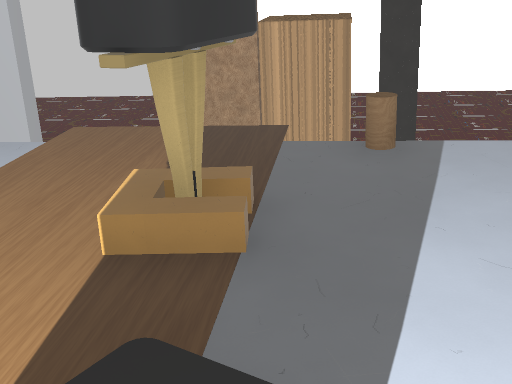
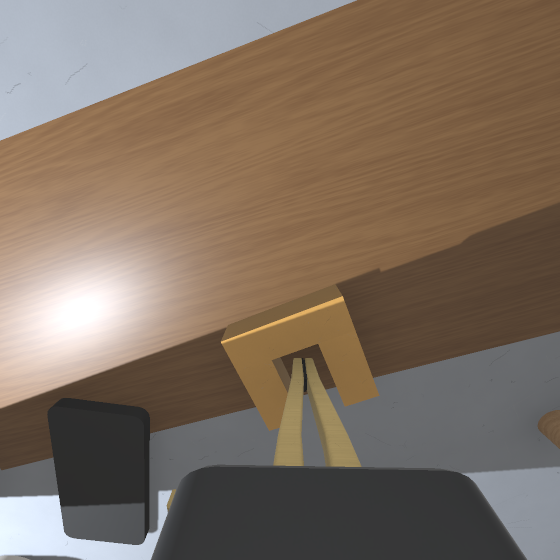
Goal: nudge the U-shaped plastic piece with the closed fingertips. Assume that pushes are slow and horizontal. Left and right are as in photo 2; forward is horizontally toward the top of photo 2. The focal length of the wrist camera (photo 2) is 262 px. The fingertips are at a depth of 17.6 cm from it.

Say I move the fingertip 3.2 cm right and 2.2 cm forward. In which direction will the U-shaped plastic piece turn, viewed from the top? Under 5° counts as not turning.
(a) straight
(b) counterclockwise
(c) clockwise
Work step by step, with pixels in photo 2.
The push goes from [302, 364] to [353, 335].
In photo 2, it goes mostly right.
The center of mass is at [299, 354].
The push's line passes below the center of mass.
Pushing right, below the center of mass, turns it counterclockwise.
Answer: b

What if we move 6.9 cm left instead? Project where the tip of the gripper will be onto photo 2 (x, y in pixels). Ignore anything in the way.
[200, 364]

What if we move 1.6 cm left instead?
[278, 364]

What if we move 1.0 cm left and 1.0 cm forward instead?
[288, 352]
